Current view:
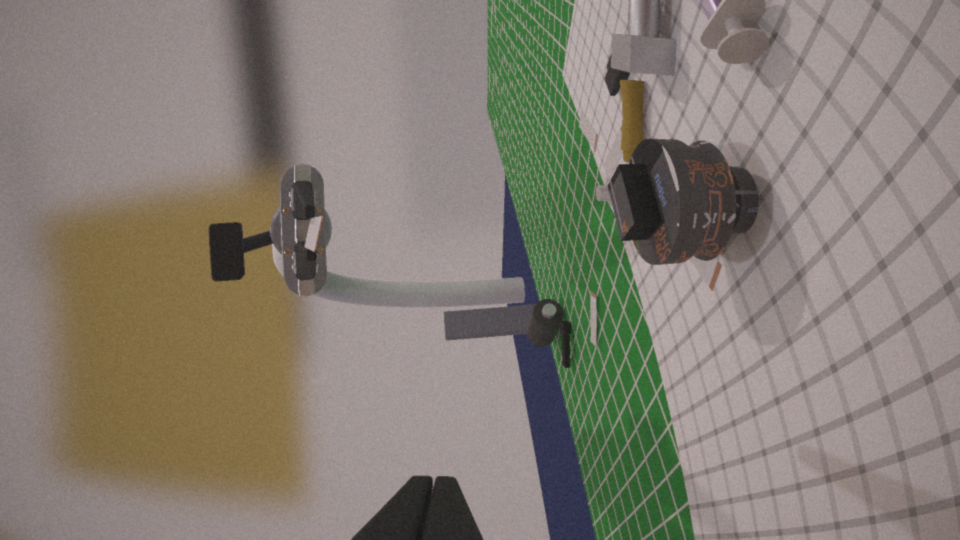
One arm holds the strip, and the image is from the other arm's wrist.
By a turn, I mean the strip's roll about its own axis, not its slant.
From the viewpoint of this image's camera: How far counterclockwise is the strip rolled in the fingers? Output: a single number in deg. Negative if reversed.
-15
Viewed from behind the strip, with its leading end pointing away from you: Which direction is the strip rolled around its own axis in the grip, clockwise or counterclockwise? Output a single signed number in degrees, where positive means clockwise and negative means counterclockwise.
-15
